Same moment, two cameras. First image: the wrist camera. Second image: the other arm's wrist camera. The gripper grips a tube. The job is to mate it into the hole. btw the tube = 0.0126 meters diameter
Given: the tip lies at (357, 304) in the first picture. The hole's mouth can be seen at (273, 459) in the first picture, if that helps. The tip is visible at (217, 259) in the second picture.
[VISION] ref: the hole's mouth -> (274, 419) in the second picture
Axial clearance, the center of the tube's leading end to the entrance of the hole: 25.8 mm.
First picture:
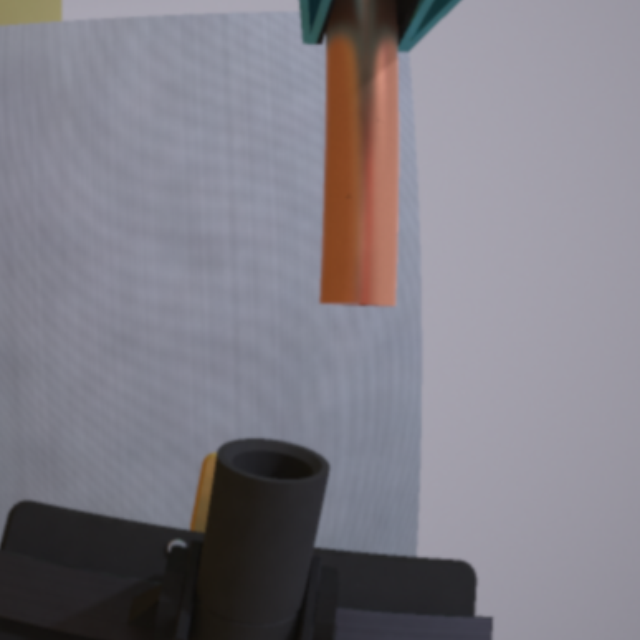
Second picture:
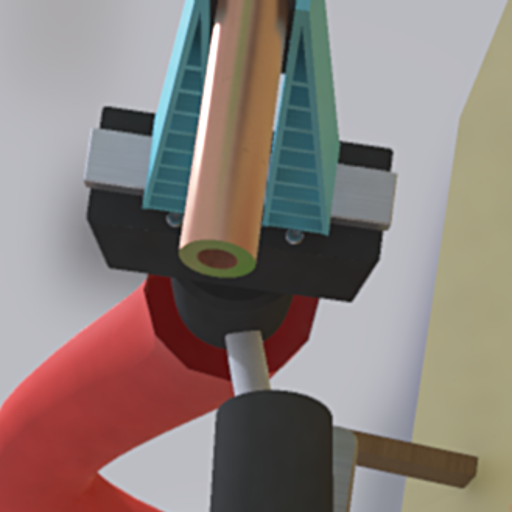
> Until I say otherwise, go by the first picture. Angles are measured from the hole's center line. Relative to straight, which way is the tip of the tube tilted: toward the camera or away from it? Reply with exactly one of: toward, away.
toward

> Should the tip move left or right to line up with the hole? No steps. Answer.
Left

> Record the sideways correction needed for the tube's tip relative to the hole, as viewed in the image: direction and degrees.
Left, 6°

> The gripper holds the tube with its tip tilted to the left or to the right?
The tip is tilted to the right.

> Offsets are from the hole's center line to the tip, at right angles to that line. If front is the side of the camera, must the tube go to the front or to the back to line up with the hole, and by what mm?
To the front, 8 mm.
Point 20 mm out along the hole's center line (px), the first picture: (292, 341)
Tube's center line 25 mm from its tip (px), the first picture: (361, 154)
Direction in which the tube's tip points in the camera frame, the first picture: [-0.06, 0.99, -0.13]
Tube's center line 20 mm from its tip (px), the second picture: (232, 151)
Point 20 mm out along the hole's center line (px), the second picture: (277, 314)
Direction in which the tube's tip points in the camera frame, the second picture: [-0.12, 0.96, -0.24]
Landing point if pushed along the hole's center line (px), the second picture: (207, 396)
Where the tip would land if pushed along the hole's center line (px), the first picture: (332, 452)

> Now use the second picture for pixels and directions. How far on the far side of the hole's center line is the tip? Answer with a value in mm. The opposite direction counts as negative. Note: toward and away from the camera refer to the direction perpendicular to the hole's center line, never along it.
-6

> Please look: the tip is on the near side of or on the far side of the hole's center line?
Near side
